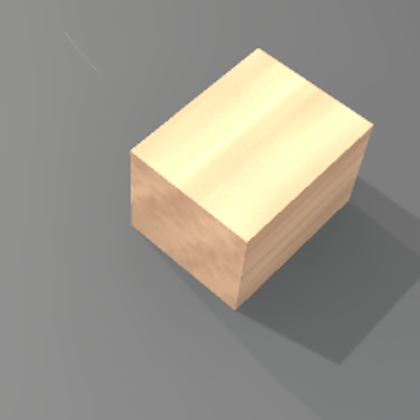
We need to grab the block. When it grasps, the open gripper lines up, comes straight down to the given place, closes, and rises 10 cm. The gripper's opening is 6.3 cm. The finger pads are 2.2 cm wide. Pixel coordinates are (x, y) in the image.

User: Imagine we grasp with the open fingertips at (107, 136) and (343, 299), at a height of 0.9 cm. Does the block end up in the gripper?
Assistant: Yes
